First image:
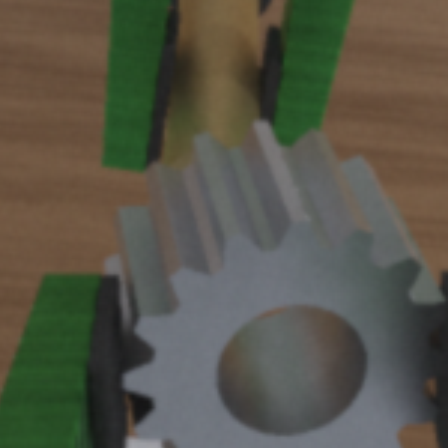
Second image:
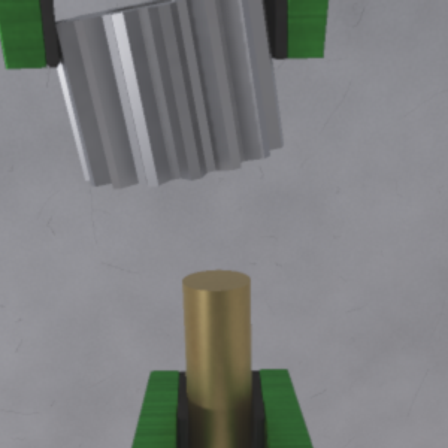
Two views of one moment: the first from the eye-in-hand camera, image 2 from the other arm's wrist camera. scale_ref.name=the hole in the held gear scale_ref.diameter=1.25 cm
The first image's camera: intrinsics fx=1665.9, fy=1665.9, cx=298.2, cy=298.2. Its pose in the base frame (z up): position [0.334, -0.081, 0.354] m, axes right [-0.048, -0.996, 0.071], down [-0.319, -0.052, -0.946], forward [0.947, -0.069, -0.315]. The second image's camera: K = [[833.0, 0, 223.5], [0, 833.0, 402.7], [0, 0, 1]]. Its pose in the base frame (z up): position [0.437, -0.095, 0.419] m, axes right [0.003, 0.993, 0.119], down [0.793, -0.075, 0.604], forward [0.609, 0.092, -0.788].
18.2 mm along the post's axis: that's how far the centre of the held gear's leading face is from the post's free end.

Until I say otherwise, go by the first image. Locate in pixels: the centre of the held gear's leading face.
(254, 259)
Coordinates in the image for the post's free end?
(210, 194)
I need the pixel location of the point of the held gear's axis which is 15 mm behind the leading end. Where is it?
(282, 344)
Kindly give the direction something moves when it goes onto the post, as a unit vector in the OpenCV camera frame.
[-0.03, -0.50, 0.87]
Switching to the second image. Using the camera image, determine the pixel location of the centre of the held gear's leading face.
(184, 159)
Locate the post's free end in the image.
(216, 280)
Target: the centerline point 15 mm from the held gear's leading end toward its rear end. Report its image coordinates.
(161, 40)
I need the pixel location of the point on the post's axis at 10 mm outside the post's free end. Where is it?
(214, 213)
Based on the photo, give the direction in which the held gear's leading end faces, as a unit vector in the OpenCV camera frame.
[0.17, 0.87, 0.46]
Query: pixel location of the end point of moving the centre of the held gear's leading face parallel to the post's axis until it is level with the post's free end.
(189, 287)
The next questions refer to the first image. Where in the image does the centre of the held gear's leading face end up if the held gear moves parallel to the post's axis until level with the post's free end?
(253, 173)
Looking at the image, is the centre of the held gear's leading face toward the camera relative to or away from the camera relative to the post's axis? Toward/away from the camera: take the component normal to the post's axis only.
toward
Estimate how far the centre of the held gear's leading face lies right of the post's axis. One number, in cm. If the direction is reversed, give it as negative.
0.4
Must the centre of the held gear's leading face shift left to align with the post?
yes
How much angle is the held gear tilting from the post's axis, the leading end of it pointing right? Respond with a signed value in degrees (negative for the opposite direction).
-9
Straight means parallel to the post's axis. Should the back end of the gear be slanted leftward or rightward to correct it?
It should be slanted leftward.
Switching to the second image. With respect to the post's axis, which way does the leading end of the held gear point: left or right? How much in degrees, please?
right, 9 degrees
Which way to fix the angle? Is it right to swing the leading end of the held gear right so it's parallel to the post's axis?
no
